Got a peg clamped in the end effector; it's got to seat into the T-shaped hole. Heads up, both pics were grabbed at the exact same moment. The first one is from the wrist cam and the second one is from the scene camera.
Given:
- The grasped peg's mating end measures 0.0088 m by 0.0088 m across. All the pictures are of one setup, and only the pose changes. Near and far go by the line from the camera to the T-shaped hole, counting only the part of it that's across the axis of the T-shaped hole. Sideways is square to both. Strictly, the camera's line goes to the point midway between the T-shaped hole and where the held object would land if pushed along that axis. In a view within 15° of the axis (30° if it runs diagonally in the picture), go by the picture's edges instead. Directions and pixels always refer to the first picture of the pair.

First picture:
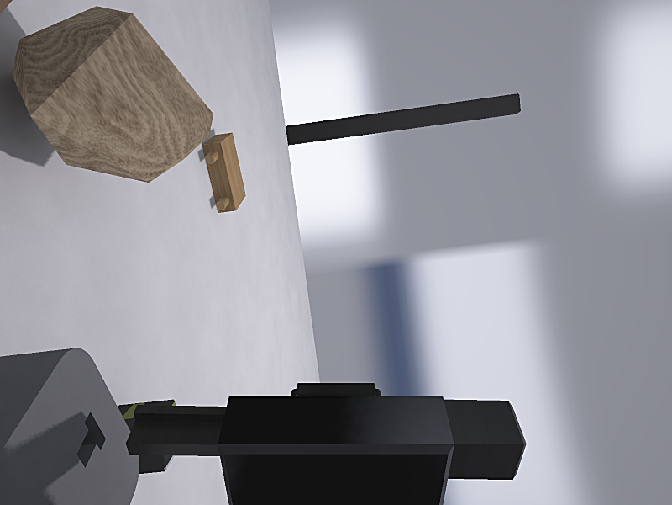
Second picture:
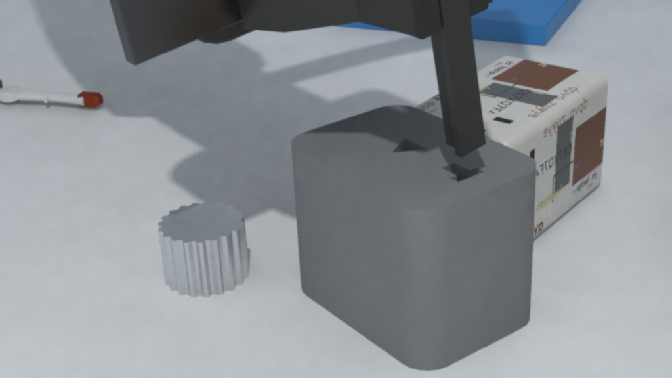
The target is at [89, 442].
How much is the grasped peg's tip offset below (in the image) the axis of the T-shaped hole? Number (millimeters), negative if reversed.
-1.2
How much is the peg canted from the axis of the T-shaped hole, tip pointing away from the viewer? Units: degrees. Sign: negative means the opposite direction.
-7
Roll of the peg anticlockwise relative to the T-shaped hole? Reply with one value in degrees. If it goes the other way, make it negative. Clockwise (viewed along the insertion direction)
0
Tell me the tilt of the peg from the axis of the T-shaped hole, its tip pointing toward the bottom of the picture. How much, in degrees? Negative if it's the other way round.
-6
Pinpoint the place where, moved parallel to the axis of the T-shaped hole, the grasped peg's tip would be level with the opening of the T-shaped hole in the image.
[97, 436]
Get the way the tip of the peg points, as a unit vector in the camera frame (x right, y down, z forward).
[-1.00, -0.02, -0.01]
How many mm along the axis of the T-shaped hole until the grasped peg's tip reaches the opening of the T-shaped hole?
9.0 mm

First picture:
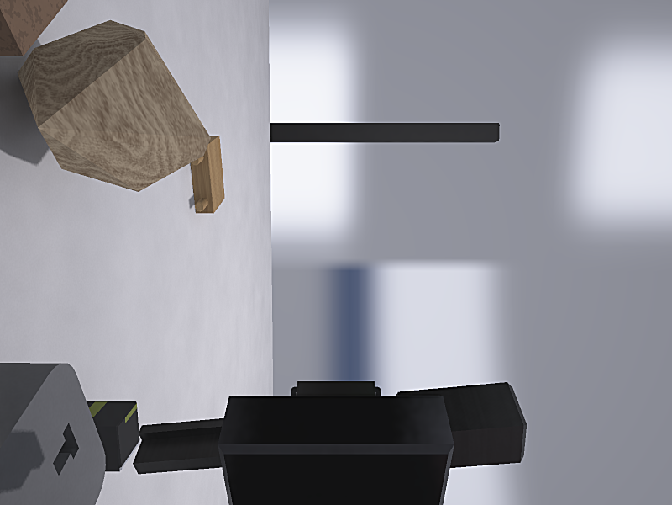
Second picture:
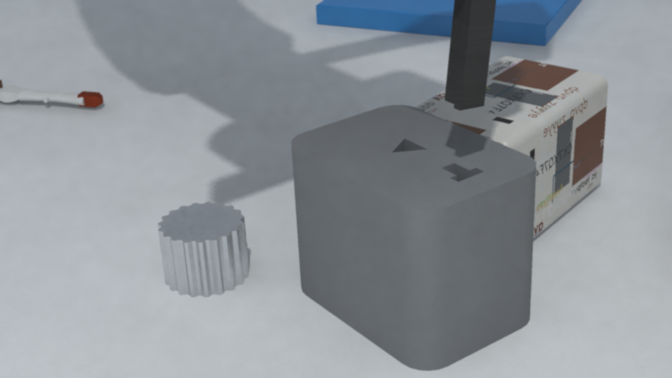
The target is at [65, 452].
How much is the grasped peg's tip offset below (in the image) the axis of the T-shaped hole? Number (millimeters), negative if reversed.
0.1
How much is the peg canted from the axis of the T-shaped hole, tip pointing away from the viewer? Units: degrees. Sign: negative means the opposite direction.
6
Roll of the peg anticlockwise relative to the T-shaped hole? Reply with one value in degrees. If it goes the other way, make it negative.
0
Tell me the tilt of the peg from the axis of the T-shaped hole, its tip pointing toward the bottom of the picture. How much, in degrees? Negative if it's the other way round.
4
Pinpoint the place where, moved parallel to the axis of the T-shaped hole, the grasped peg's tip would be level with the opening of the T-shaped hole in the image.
[61, 452]
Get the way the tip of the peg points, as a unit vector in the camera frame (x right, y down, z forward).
[-0.99, 0.11, 0.07]
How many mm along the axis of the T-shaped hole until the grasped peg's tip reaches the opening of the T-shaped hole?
19.2 mm

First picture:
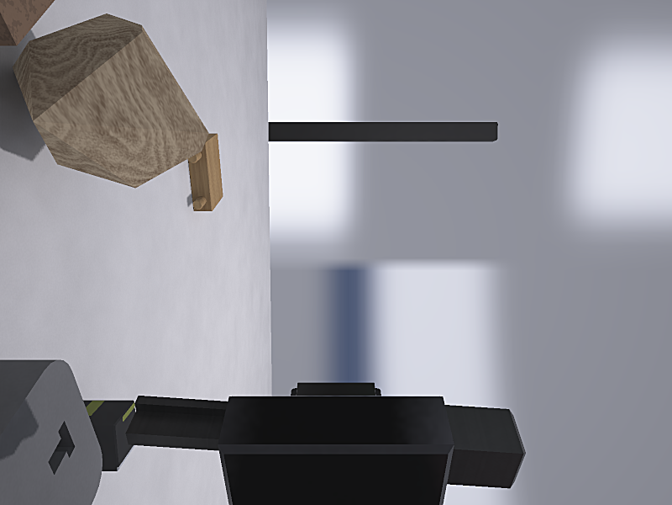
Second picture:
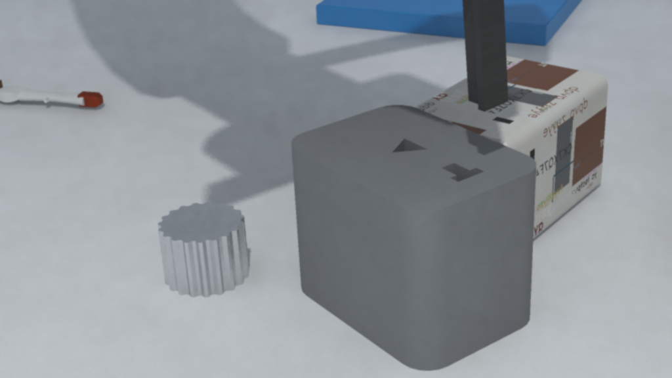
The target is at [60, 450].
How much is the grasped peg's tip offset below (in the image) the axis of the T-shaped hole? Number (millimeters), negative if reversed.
-6.1
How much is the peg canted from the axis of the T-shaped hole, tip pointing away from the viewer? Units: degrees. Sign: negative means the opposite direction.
-2
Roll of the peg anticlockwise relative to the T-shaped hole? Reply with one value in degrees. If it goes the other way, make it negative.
0
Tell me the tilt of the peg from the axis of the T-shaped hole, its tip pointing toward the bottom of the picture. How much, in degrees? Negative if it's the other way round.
-4
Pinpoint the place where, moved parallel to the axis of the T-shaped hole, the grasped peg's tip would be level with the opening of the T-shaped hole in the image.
[54, 423]
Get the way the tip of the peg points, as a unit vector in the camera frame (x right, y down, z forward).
[-1.00, -0.07, -0.01]
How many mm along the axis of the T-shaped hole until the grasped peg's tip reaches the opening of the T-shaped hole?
18.6 mm

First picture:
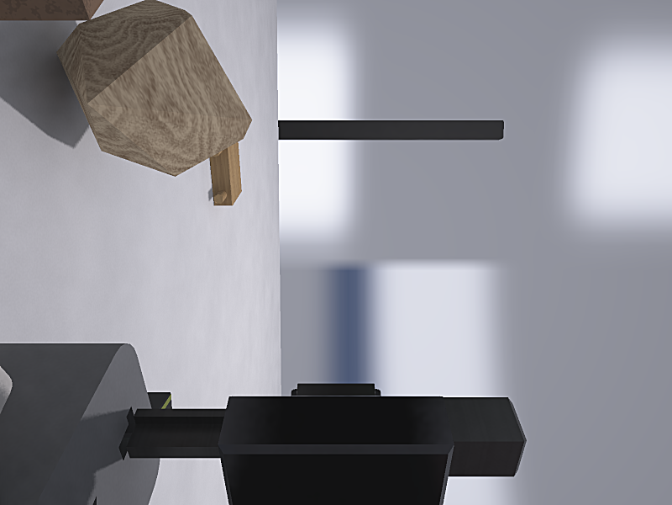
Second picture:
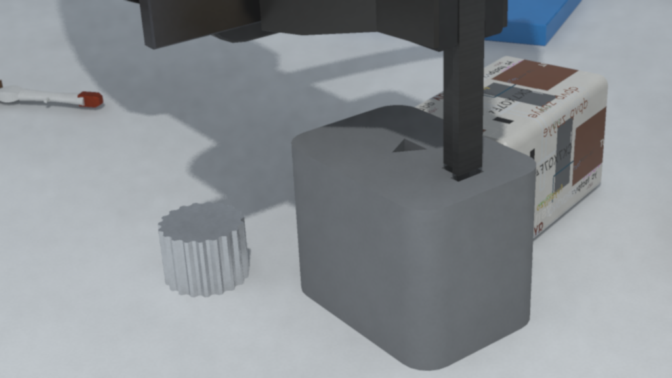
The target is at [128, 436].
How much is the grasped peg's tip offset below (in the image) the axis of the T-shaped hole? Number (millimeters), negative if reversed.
0.0
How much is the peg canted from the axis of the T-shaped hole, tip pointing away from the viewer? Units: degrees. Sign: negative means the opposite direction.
0
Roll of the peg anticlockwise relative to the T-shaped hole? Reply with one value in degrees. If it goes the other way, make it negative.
0
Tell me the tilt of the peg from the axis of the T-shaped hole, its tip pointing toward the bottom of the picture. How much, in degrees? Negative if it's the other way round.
0
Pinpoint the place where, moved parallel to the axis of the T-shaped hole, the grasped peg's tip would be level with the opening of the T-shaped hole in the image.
[128, 436]
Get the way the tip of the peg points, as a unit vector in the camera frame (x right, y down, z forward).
[-1.00, 0.00, 0.00]
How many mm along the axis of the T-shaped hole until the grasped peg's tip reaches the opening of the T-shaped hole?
1.4 mm

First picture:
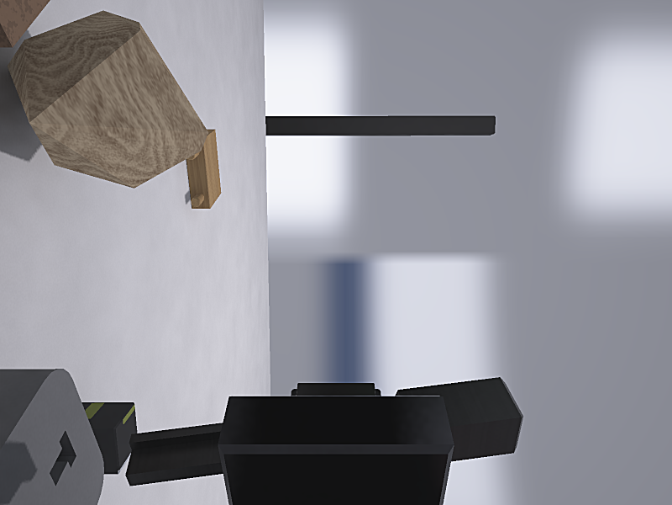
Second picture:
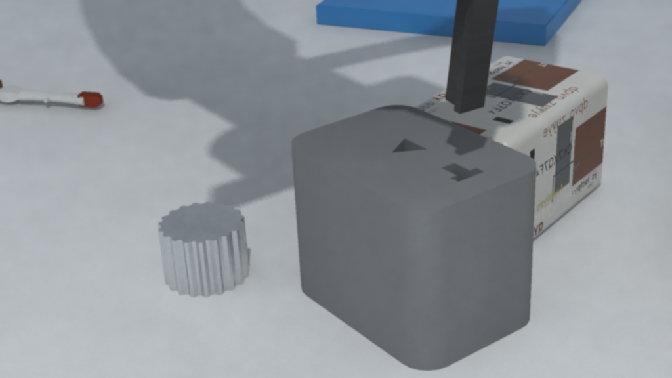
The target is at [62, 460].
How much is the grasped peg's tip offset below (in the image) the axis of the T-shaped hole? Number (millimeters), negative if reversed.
0.6
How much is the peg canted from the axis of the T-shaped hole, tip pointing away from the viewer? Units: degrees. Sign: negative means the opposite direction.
-2
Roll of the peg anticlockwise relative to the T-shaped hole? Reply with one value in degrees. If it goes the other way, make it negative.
-1
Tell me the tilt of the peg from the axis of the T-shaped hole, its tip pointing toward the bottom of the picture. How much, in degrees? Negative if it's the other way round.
7
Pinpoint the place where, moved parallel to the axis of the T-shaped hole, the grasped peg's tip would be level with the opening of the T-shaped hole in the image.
[51, 463]
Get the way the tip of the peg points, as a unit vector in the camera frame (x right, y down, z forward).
[-0.99, 0.10, -0.08]
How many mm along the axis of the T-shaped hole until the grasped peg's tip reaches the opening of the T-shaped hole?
18.0 mm

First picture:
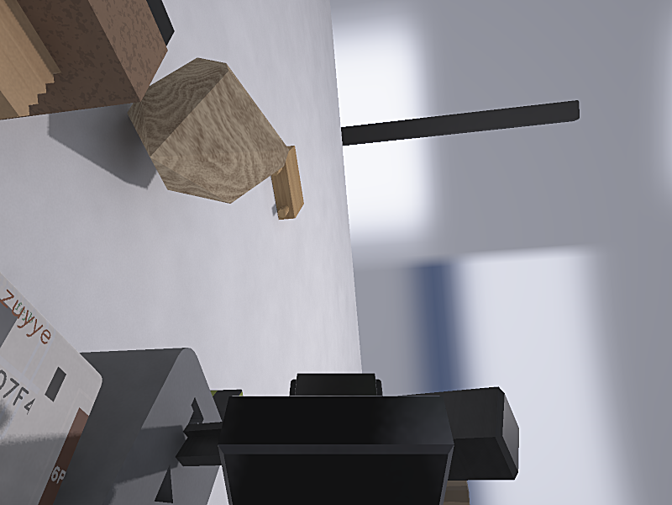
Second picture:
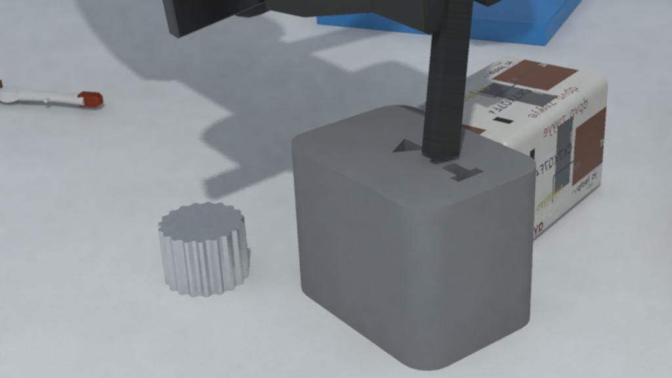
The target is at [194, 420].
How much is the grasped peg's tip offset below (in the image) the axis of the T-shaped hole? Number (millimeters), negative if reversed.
7.3
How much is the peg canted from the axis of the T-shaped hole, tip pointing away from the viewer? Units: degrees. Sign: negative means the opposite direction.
21
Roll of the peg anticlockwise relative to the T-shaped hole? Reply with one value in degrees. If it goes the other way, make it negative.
-1
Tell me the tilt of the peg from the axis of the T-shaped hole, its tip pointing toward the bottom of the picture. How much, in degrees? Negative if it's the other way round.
2
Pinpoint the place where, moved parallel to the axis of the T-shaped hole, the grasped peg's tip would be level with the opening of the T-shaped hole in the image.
[182, 448]
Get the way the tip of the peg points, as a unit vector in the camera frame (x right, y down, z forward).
[-0.85, 0.22, 0.47]
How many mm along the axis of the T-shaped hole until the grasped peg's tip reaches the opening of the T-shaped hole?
1.7 mm
